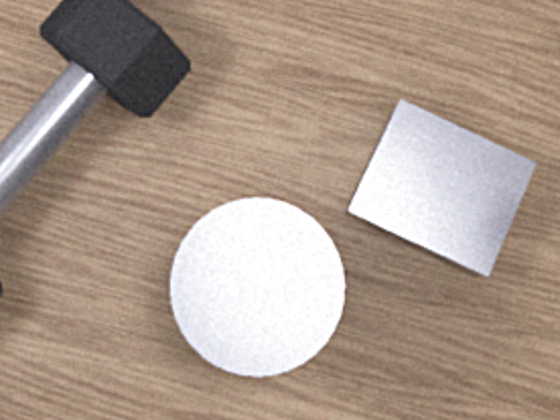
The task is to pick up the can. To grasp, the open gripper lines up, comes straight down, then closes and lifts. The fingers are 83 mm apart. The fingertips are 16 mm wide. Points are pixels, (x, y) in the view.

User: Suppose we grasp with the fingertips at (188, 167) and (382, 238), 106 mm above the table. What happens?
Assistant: It slips out as the fingers close.
